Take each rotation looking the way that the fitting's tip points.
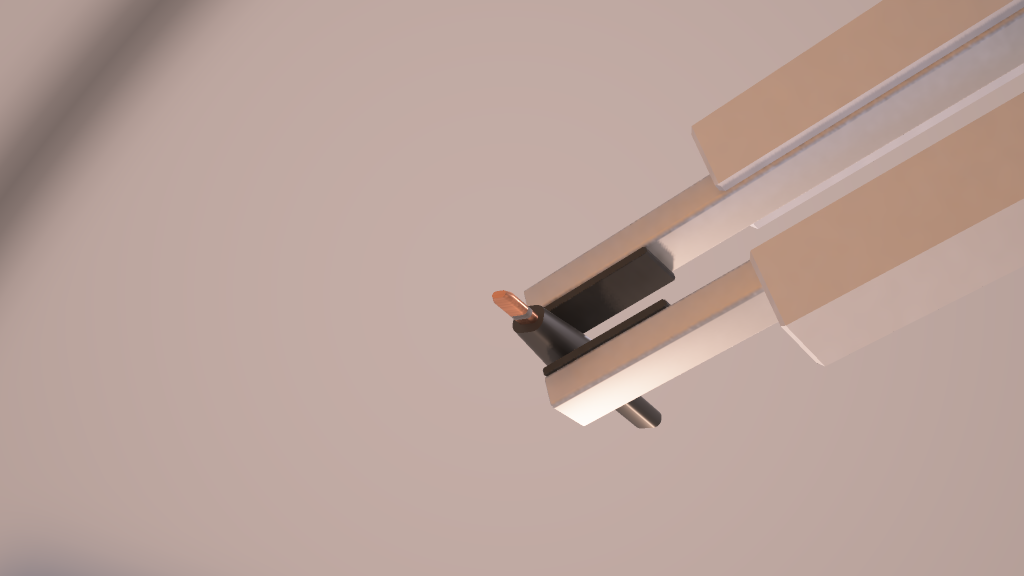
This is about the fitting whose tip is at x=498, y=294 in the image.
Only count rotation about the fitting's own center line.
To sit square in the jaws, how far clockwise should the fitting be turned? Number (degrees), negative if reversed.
23
